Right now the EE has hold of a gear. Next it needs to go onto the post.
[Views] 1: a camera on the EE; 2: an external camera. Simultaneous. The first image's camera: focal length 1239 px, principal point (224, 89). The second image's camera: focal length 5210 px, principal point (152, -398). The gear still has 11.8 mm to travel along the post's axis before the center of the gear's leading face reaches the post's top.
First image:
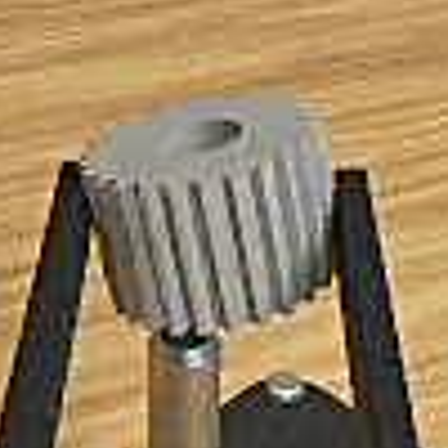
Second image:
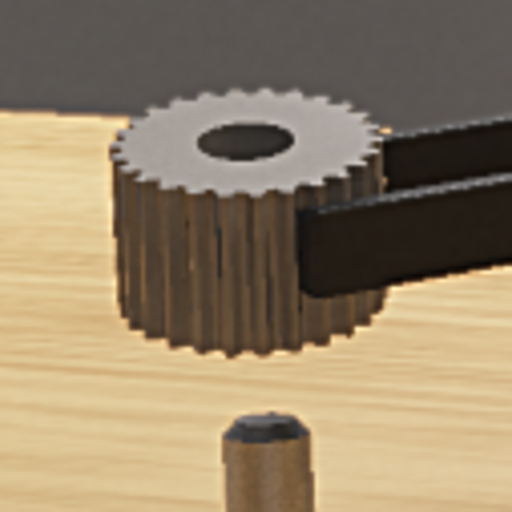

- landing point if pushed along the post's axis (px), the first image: (224, 348)
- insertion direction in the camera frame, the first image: [-0.02, 0.89, 0.45]
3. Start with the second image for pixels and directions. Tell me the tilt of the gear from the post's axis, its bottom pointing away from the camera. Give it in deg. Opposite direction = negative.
+14
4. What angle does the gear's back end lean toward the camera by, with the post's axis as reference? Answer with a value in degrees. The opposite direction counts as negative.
+14
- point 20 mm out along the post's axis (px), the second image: (255, 233)
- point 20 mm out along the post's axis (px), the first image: (186, 204)
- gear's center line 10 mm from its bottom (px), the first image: (211, 200)
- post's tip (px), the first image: (184, 334)
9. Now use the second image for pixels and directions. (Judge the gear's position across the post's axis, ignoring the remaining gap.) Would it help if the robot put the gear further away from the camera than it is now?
No
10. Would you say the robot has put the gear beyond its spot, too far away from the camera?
Yes
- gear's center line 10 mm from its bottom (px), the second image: (248, 215)
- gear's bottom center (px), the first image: (226, 272)
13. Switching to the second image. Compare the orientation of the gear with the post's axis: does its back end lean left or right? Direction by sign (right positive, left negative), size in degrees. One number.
0
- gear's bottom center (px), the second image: (252, 300)
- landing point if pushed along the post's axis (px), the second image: (258, 407)
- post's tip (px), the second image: (265, 418)
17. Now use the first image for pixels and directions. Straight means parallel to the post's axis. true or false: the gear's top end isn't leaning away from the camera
false
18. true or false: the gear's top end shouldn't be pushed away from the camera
true
